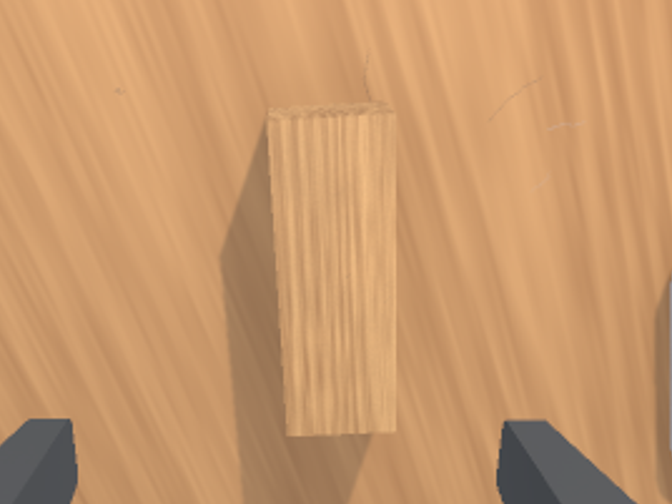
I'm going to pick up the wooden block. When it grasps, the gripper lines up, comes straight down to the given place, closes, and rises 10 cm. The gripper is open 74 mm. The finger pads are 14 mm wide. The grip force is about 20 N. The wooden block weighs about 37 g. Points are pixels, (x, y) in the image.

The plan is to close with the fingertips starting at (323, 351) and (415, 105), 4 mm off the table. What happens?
A finger hits the wooden block on the way in.
